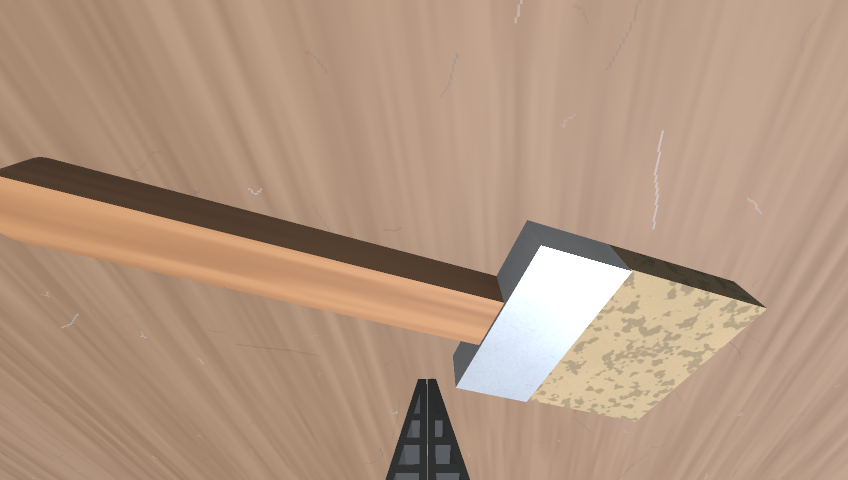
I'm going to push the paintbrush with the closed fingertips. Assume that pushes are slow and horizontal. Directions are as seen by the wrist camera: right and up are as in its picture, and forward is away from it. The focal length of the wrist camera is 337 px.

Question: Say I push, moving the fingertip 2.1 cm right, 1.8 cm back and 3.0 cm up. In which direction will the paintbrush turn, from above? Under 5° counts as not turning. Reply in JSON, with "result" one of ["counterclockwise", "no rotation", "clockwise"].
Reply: {"result": "counterclockwise"}

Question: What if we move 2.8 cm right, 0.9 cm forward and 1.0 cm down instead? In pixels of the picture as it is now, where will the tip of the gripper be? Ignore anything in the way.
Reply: (498, 408)

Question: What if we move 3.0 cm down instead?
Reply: (427, 476)

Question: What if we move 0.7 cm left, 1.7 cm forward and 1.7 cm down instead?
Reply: (410, 415)

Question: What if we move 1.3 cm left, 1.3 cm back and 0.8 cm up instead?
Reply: (389, 385)
